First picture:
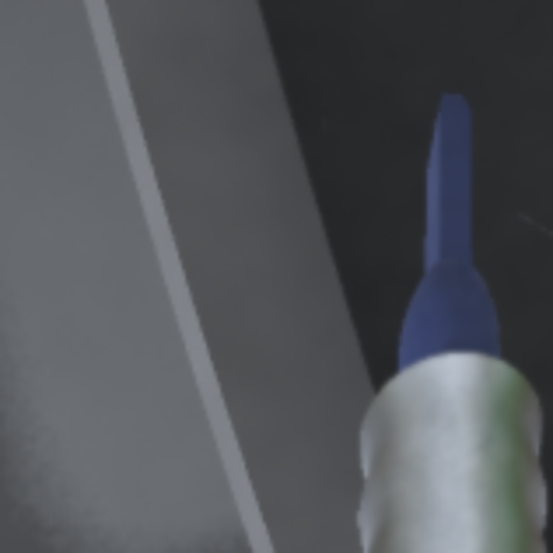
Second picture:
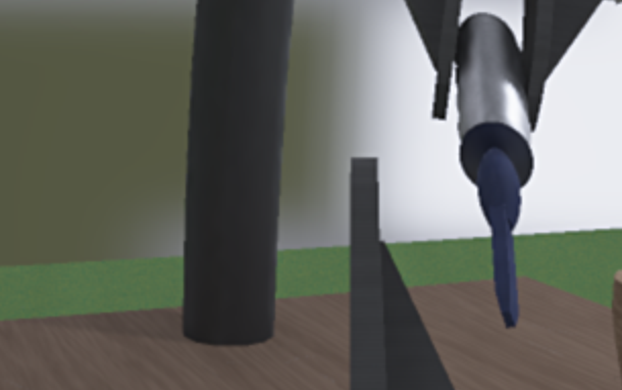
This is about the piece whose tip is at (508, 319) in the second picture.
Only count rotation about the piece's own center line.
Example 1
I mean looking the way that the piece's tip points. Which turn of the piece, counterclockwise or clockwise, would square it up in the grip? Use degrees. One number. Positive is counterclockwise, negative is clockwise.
+19

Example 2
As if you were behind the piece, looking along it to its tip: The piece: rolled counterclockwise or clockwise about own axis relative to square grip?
clockwise

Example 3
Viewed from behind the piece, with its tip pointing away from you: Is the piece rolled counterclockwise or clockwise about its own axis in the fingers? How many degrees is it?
19° clockwise
